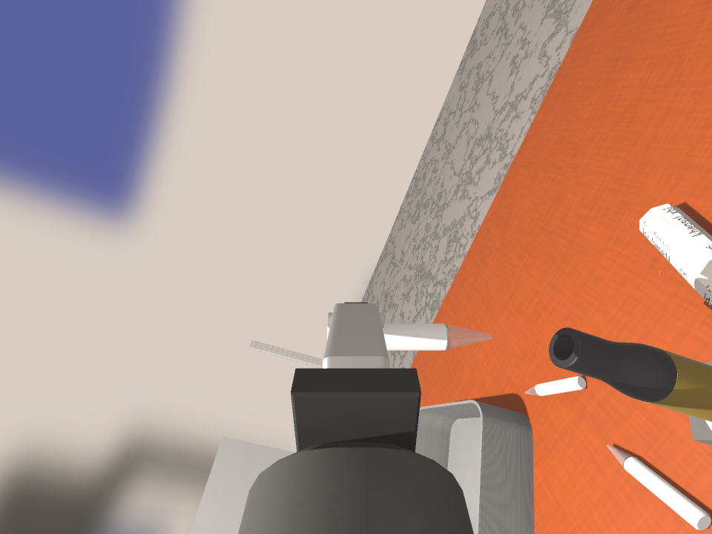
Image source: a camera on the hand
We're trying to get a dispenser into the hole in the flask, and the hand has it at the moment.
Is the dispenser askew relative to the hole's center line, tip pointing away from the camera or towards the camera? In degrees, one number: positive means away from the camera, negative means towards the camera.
-12
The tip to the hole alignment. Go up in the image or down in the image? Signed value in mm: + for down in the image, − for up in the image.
-4.3
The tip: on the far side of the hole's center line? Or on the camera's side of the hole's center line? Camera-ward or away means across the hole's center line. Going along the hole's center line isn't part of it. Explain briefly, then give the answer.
Tip at (491, 336), hole at (563, 347)
Gap along the axis ≈ 26.2 mm
Pushed straight in, it lands at (549, 354)
Its miss has a component of 11.3 px away from the camera
Scale that way ≈ 1.92 px/mm
Offset = 11.3 / 1.92 = 5.9 mm
Final answer: Far side
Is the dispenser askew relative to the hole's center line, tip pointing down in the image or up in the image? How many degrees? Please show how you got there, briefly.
Tip at (491, 336)
30 mm back along its center line: (413, 336)
If it were straight, that would be at (420, 315)
The difference has a component of 23.9 px down in the image
At about 2.68 px/mm, that's 23.9 / 2.68 = 8.9 mm
Its rear end leans asin(8.9 / 30) = 17° that way, so its tip points up in the image
Final answer: Up, 17 degrees
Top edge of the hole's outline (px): (566, 334)
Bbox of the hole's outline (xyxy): [553, 334, 574, 360]
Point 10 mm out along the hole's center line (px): (541, 340)
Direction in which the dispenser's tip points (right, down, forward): [1.00, 0.00, 0.00]
